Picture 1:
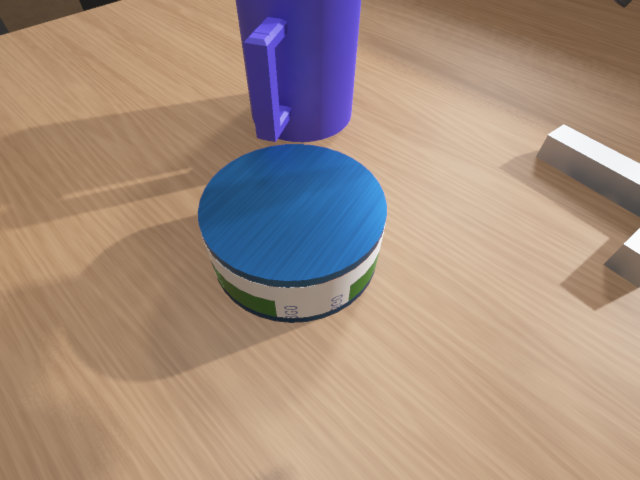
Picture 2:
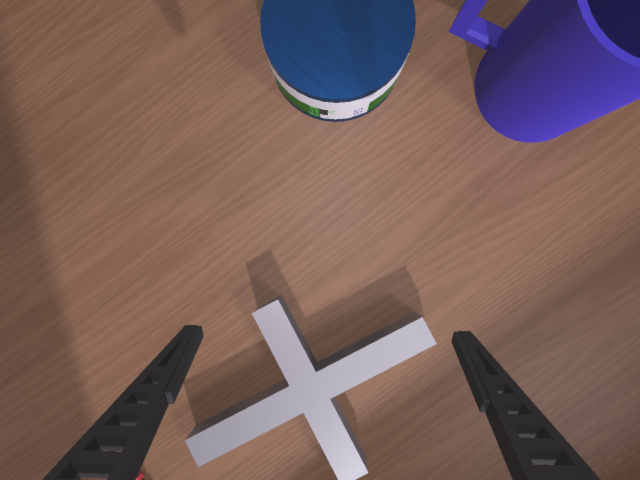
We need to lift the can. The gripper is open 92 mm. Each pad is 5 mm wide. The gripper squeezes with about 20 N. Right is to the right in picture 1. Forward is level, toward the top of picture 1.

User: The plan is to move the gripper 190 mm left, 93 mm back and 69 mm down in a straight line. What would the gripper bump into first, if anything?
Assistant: The can
